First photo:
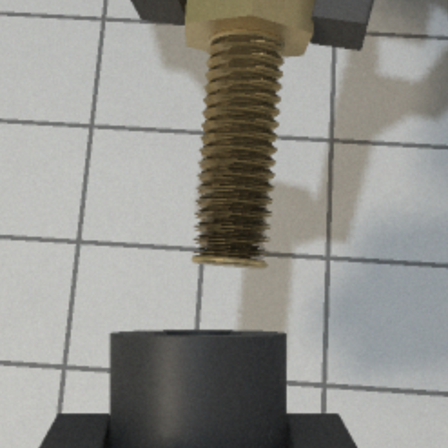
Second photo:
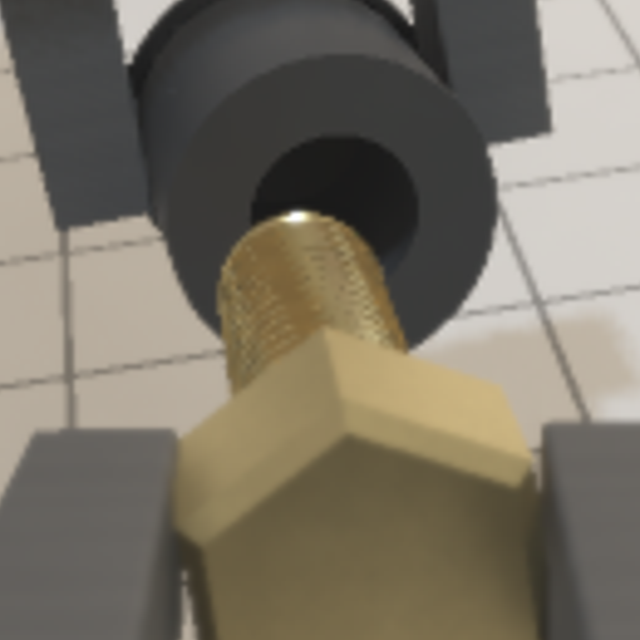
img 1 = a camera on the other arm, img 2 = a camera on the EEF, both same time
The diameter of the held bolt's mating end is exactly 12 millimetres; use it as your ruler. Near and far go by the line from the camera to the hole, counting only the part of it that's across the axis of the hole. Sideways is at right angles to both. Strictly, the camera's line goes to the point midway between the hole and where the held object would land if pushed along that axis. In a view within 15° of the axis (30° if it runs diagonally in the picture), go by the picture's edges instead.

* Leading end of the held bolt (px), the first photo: (229, 265)
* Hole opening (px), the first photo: (198, 333)
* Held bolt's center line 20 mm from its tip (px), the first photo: (239, 132)
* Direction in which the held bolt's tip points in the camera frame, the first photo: [-0.08, 0.99, -0.06]
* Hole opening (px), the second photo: (335, 217)
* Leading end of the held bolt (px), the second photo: (299, 288)
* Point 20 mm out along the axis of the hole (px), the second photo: (388, 310)
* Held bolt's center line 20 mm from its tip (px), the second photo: (326, 400)
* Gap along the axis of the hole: 9.9 mm
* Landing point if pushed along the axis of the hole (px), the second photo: (277, 242)
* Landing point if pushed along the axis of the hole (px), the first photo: (229, 332)

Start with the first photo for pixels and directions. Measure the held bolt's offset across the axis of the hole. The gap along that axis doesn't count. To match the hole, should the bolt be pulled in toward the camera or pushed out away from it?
Pulled in

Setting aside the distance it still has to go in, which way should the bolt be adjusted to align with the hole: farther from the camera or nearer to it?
Nearer

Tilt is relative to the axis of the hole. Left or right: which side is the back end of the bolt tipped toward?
Right

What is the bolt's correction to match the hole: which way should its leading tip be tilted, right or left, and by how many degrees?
Right, 5 degrees

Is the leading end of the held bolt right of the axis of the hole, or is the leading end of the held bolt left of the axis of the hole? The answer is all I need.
Right

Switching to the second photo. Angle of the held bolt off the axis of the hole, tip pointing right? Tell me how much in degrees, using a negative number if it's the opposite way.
4

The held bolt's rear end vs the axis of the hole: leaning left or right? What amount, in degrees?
Left, 4°

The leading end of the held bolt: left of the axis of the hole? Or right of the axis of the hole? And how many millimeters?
Left, 4.8 mm
